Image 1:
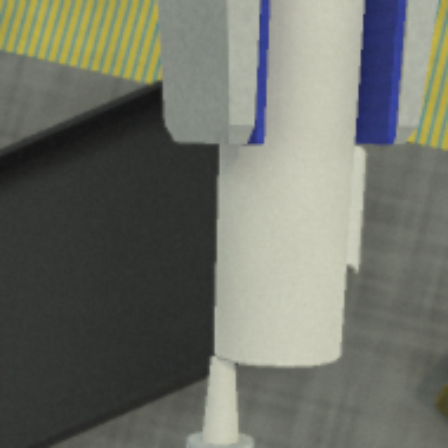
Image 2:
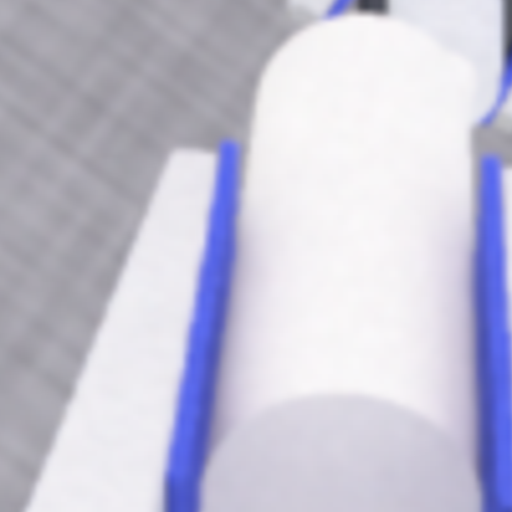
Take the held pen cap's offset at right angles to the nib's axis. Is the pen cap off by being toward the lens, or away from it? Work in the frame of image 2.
Toward the lens, 2 mm.
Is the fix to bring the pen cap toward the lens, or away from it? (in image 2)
Away from the lens, 2 mm.
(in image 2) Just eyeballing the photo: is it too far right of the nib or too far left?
It's too far left.
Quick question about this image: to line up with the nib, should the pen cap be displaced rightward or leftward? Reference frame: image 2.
It should be displaced rightward.
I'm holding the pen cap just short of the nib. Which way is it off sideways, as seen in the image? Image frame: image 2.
Left.
